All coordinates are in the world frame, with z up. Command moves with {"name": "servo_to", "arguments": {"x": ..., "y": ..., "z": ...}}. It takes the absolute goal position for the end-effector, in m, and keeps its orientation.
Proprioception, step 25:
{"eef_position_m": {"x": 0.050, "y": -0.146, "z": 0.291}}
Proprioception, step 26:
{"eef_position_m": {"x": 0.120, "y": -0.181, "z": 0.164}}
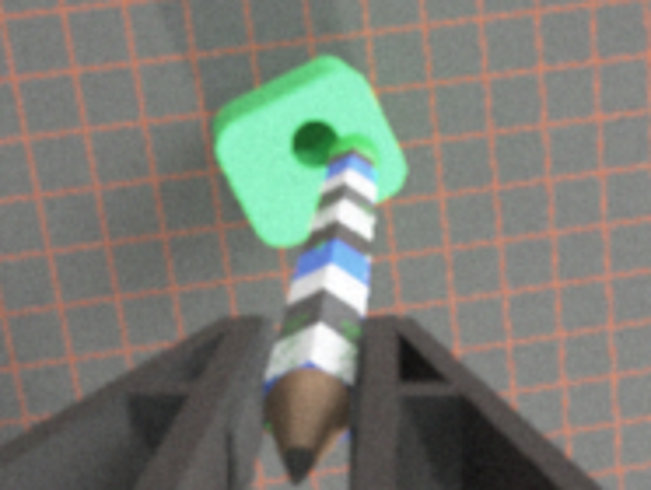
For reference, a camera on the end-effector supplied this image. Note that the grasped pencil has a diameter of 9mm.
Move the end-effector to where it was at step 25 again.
{"name": "servo_to", "arguments": {"x": 0.050, "y": -0.146, "z": 0.291}}
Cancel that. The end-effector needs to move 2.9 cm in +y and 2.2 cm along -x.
{"name": "servo_to", "arguments": {"x": 0.098, "y": -0.152, "z": 0.164}}
